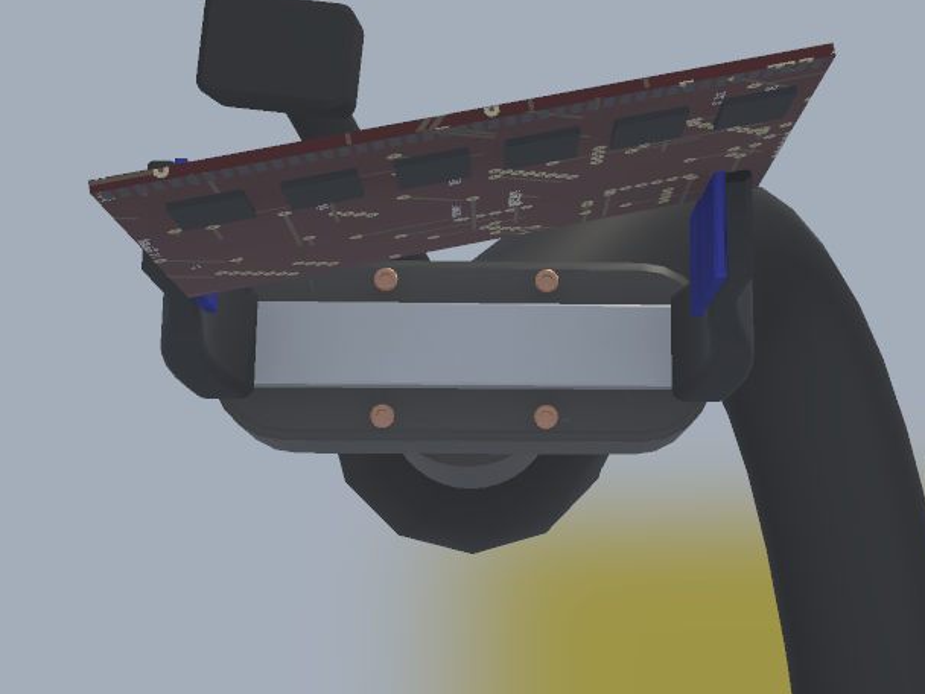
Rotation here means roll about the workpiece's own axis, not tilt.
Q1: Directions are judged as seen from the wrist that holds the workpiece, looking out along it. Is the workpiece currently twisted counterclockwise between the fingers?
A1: no

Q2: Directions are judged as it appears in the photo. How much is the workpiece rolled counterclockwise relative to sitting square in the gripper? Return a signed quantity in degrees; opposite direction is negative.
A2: 12

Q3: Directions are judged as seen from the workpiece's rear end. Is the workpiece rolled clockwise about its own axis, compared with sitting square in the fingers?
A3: yes

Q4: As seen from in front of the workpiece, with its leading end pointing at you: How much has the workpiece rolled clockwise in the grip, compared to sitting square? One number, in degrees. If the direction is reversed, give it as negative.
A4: -12
